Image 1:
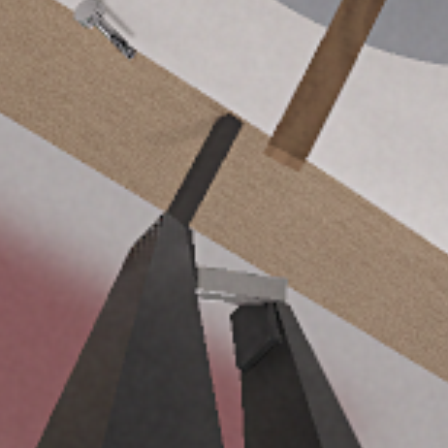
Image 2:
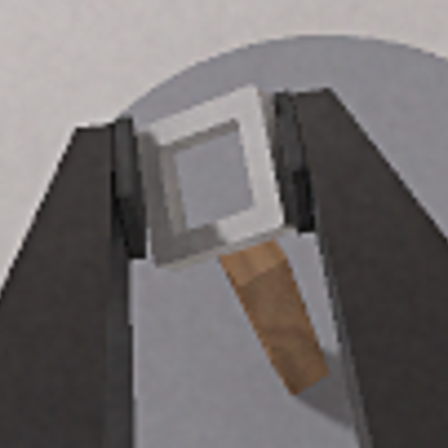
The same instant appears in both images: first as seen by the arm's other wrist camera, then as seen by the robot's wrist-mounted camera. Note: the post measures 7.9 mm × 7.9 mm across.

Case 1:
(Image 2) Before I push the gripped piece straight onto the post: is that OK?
Not yet. Swing the gripped piece's rear end 23° to the right and 3° further from the camera, pivoting on its leading end. Roll it 22° anticlockwise, as seen from its rear end. Then guide it straight on.
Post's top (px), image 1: [283, 158]
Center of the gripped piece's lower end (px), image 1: [221, 275]
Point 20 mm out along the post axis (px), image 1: [236, 249]
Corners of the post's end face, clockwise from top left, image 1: [267, 143], [305, 162], [298, 172], [262, 153]
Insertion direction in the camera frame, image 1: [0.47, -0.86, 0.19]
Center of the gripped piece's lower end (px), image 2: [221, 182]
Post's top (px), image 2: [249, 250]
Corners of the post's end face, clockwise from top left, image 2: [211, 243], [259, 214], [287, 257], [239, 287]
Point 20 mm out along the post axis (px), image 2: [224, 194]
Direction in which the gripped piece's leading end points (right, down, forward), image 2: [0.55, 0.27, 0.79]
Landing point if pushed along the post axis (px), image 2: [253, 256]
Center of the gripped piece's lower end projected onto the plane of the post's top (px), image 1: [283, 156]
